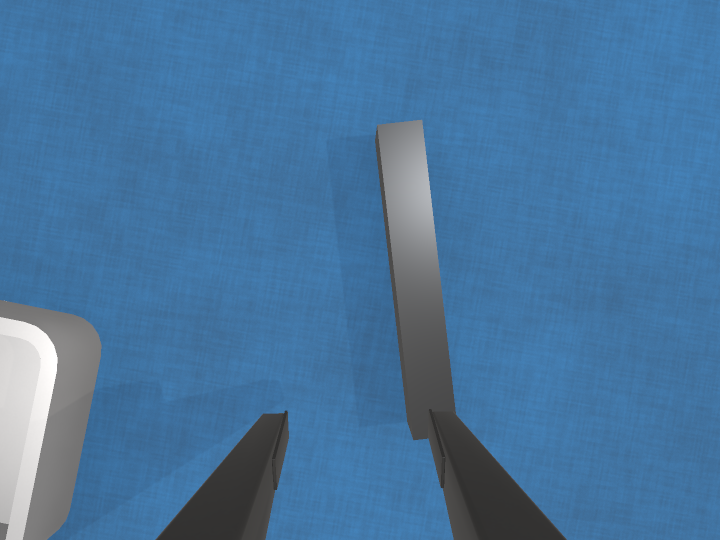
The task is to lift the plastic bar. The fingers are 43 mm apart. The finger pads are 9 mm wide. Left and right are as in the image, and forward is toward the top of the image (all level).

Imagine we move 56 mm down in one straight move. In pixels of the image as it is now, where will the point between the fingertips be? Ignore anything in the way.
(358, 380)

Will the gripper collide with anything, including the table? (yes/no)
yes
